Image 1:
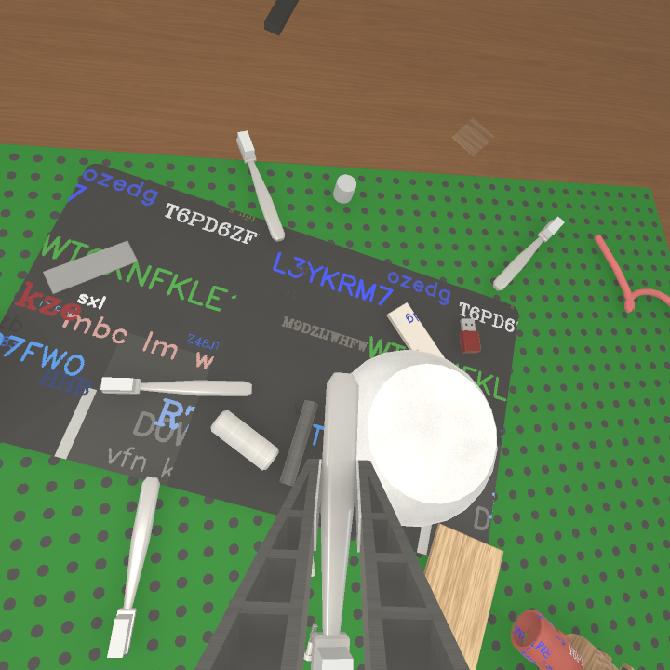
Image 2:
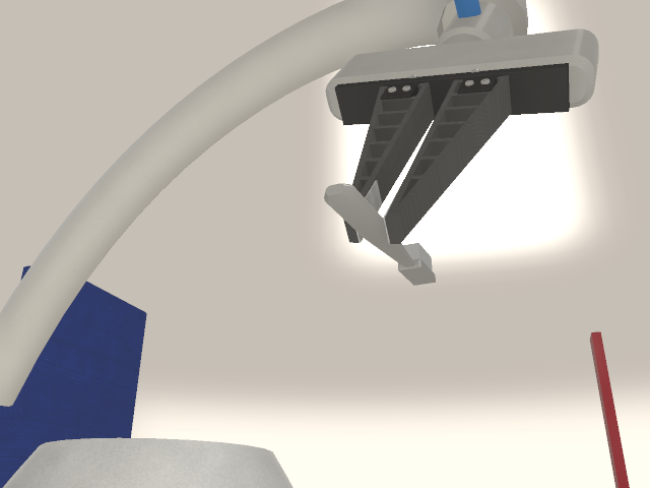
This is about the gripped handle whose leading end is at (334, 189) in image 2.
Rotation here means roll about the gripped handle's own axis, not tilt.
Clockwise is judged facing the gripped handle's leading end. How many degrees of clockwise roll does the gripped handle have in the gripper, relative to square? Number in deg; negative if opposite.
-12
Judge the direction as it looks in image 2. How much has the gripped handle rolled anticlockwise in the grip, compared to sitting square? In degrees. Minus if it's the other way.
12
